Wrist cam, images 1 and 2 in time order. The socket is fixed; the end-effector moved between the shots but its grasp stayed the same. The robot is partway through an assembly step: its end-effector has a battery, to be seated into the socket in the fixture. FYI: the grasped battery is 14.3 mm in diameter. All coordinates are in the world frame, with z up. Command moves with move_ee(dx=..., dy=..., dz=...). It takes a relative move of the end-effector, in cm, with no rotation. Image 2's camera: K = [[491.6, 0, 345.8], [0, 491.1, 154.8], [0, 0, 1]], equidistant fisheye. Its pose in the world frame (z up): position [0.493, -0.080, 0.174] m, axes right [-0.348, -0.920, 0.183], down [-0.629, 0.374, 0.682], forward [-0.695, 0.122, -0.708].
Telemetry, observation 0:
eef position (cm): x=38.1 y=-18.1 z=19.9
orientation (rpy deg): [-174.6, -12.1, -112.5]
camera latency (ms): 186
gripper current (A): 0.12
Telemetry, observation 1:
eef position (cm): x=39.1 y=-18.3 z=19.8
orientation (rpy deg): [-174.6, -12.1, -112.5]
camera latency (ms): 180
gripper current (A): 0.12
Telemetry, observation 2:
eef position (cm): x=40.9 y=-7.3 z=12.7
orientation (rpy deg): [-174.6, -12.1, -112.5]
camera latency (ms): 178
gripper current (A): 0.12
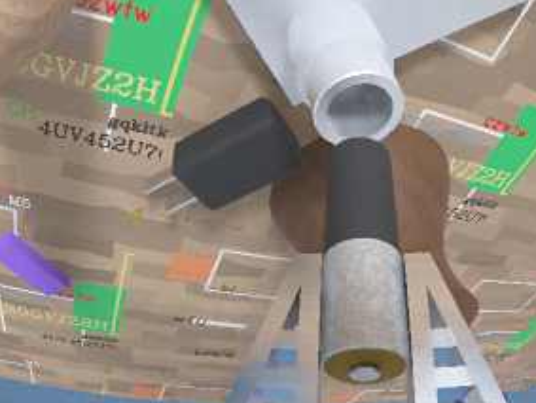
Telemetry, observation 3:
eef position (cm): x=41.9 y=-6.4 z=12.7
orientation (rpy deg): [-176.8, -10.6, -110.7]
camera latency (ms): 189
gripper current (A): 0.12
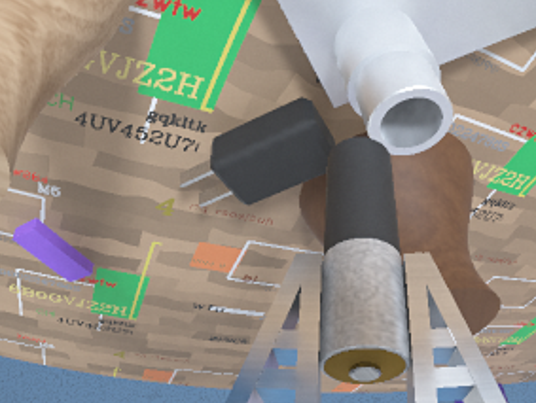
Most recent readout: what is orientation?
[-176.8, -10.6, -110.7]
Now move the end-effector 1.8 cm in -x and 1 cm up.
move_ee(dx=-1.8, dy=0.0, dz=1.0)
